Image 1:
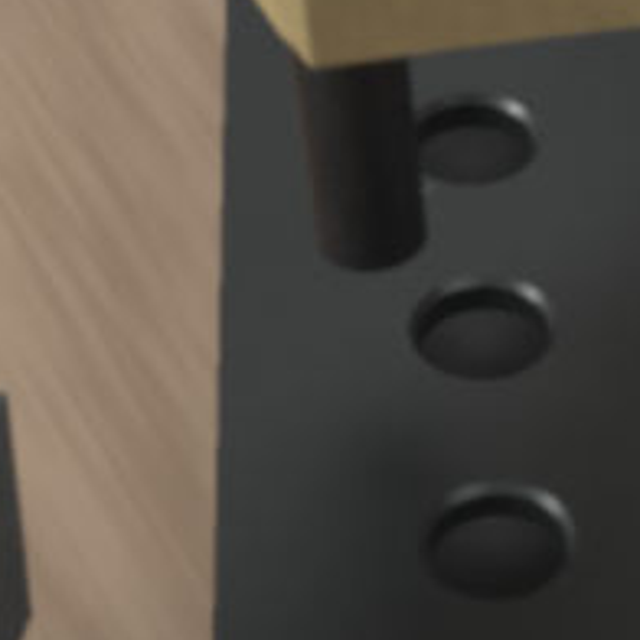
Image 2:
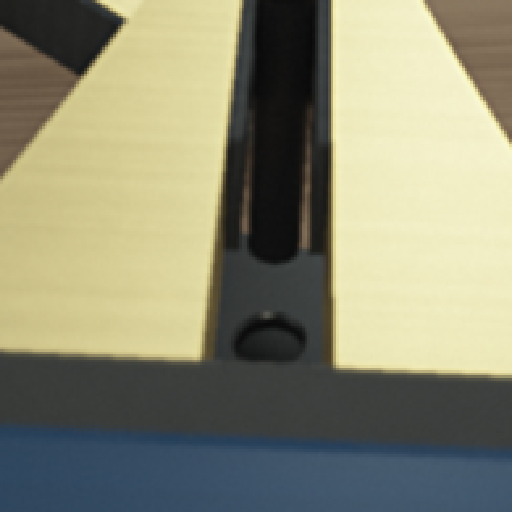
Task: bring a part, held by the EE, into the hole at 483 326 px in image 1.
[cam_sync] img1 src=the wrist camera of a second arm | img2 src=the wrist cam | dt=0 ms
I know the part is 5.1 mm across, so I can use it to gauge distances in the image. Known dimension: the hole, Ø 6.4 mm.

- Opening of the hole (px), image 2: (268, 340)
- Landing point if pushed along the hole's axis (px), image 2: (277, 301)
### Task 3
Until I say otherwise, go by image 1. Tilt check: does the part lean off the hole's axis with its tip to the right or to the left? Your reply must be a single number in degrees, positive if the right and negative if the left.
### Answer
2
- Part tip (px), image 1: (372, 237)
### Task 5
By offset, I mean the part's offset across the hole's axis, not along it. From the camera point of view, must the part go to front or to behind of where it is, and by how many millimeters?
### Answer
To behind, 1 mm
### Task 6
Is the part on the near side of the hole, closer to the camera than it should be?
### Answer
Yes
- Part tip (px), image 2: (274, 245)
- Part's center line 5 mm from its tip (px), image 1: (361, 149)
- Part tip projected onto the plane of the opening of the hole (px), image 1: (381, 348)
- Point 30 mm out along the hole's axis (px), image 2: (250, 83)
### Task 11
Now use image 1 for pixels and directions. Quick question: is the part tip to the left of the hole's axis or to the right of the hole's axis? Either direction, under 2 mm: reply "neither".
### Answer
Left
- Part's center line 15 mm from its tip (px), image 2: (280, 119)
